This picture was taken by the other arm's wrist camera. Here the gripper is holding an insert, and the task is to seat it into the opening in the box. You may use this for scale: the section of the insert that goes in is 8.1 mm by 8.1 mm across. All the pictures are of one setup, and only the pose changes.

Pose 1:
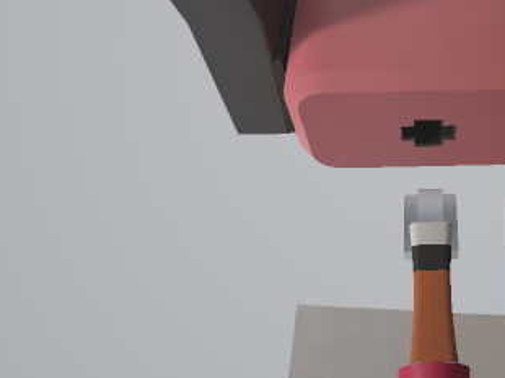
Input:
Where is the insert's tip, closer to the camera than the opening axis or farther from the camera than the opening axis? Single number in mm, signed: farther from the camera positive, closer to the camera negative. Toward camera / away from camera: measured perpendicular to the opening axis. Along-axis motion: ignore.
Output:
0

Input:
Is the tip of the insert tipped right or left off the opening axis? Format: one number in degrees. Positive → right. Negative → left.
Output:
0.0

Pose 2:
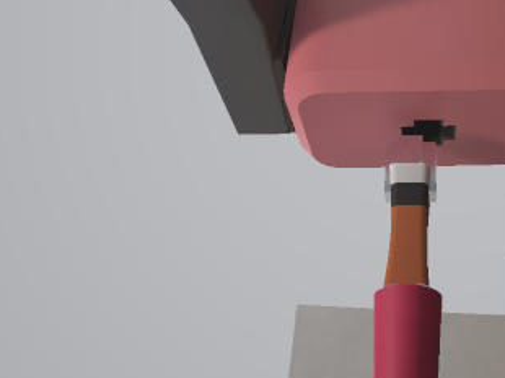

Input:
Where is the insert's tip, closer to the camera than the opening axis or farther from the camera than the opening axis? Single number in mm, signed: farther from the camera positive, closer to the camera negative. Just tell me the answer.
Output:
0

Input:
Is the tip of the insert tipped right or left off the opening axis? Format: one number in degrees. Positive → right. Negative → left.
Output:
1.5

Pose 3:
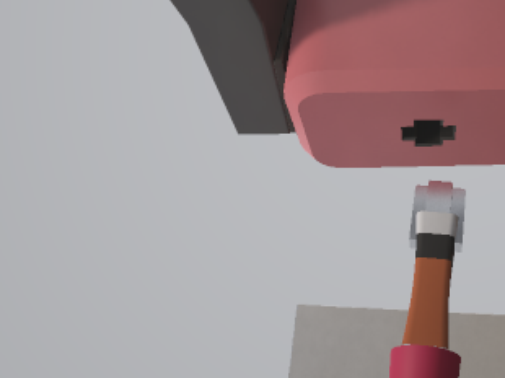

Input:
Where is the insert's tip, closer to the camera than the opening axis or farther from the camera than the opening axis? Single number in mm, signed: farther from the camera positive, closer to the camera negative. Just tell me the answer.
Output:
2

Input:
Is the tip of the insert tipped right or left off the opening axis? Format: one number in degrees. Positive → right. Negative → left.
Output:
6.7

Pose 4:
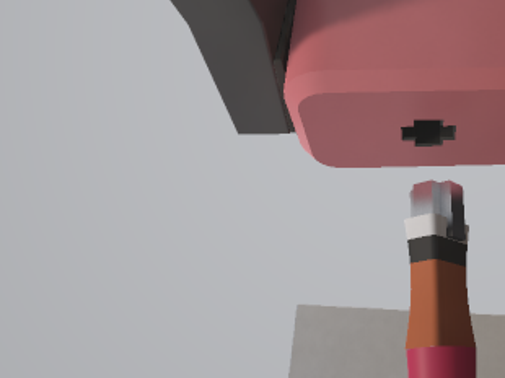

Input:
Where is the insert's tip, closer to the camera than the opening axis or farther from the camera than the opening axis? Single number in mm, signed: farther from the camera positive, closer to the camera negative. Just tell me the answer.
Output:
4

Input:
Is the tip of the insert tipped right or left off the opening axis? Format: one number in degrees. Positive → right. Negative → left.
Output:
-0.3

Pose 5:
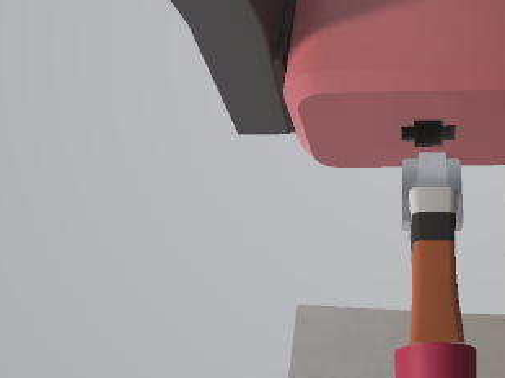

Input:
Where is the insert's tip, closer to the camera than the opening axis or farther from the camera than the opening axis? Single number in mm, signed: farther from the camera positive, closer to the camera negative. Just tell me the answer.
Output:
-12

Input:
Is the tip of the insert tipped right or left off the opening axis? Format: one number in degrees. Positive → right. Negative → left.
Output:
0.0

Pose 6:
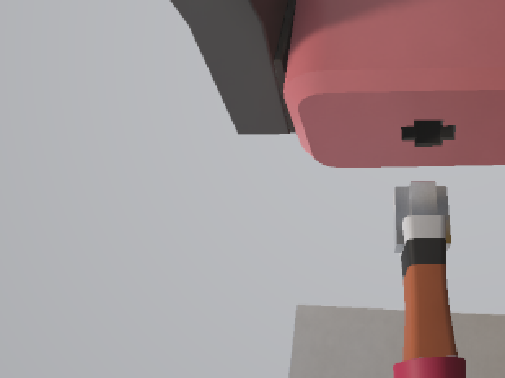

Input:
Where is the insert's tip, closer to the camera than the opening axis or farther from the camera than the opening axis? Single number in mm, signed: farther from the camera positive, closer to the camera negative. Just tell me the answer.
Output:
-2

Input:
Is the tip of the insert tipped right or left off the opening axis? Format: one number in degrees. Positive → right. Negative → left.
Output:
-2.4

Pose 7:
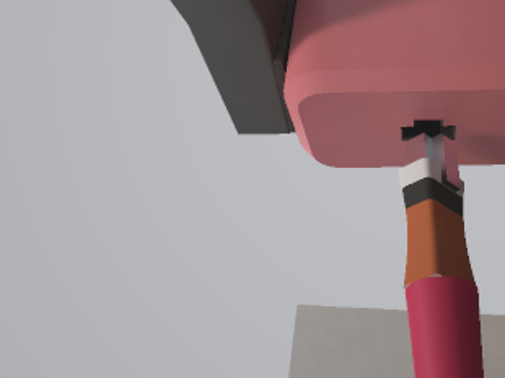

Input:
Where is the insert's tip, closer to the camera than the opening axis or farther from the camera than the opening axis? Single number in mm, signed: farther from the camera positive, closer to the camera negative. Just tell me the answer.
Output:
0

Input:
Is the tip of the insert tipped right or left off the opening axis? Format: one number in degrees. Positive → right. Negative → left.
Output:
-3.2

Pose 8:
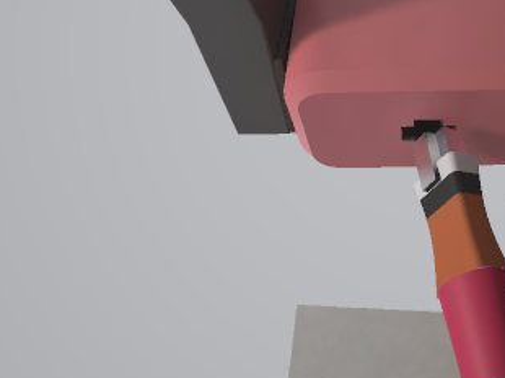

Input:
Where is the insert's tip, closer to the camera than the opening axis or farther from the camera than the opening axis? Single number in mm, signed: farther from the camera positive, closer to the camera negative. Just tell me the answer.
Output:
0

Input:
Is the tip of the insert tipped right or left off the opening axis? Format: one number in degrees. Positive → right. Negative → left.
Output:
-10.2
